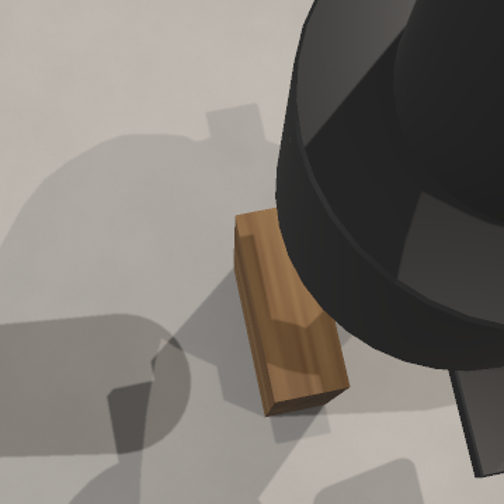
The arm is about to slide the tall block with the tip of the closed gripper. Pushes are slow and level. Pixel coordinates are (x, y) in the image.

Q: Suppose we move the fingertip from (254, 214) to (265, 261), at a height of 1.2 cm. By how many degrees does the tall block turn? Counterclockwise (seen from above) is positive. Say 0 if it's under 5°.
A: 0
